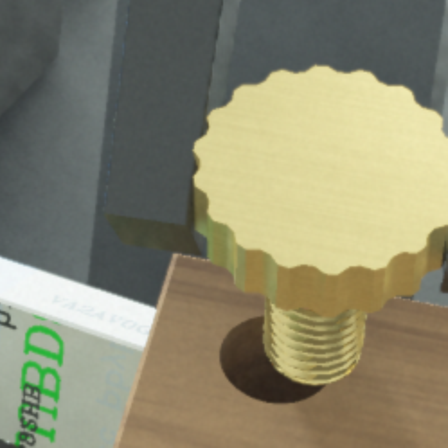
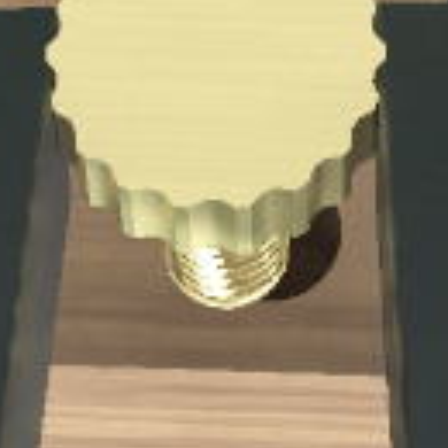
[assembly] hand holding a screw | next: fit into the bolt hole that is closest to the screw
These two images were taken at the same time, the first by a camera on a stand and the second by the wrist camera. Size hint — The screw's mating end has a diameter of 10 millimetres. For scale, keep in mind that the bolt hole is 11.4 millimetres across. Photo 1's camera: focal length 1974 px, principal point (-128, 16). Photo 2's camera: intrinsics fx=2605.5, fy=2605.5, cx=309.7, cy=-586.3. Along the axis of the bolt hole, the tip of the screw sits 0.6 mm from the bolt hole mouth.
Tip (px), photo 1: (312, 346)
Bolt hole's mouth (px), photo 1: (276, 358)
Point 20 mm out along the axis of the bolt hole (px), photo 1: (285, 225)
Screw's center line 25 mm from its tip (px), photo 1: (323, 195)
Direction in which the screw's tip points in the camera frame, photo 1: [0.12, 0.68, 0.73]
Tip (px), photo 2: (227, 251)
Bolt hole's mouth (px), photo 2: (270, 230)
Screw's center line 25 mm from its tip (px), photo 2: (217, 85)
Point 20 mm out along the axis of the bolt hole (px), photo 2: (265, 126)
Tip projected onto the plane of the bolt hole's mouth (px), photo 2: (227, 254)
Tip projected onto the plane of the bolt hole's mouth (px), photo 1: (312, 349)

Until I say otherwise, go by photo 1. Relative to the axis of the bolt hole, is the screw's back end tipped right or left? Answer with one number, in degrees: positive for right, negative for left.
-1

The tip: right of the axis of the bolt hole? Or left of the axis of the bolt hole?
Right

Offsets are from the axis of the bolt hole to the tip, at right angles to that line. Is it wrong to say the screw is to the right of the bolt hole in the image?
No

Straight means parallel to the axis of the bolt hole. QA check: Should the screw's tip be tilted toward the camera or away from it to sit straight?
The tip should be tilted 6° toward the camera.

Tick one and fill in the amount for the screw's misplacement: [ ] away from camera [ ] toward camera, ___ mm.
Away from camera, 1.7 mm
